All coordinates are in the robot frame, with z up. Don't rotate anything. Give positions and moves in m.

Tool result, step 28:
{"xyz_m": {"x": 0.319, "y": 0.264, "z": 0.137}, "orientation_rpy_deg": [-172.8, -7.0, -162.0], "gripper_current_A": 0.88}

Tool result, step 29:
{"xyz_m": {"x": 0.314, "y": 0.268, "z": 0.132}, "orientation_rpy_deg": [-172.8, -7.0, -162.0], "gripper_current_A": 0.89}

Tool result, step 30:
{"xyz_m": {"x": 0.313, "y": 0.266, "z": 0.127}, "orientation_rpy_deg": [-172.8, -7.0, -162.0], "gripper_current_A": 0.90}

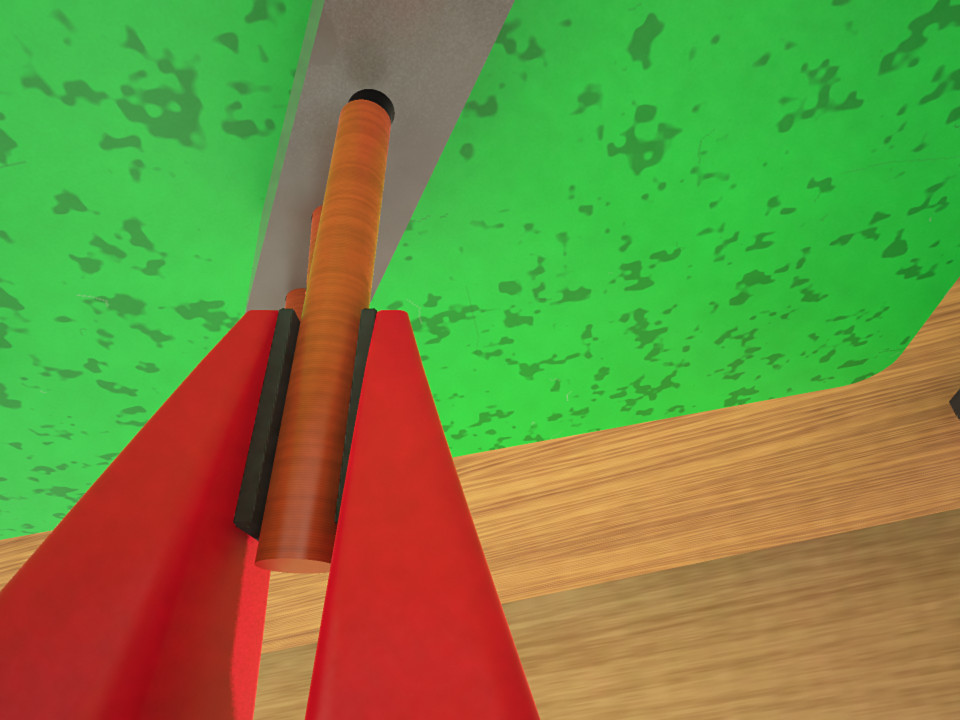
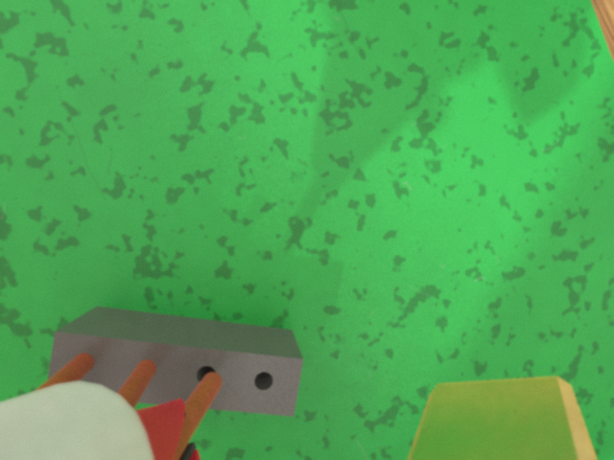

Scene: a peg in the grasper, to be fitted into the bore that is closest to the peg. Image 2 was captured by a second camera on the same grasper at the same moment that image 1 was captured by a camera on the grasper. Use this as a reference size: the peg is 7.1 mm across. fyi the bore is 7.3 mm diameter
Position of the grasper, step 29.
{"x": 0.314, "y": 0.268, "z": 0.132}
